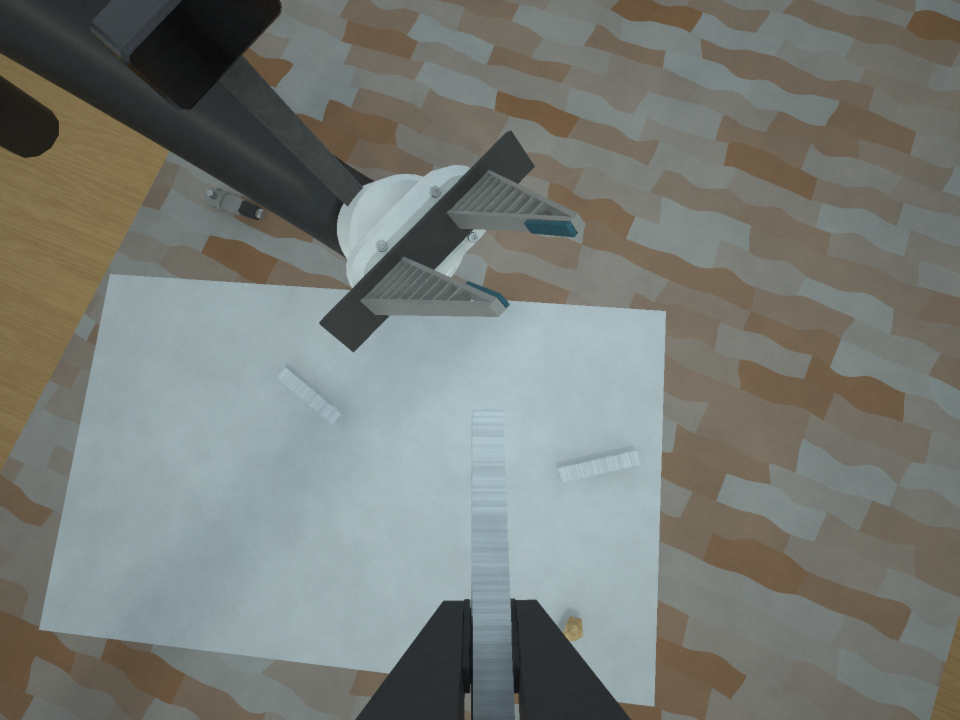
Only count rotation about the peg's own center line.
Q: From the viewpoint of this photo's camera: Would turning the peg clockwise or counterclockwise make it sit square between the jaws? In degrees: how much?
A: counterclockwise, 3.9°
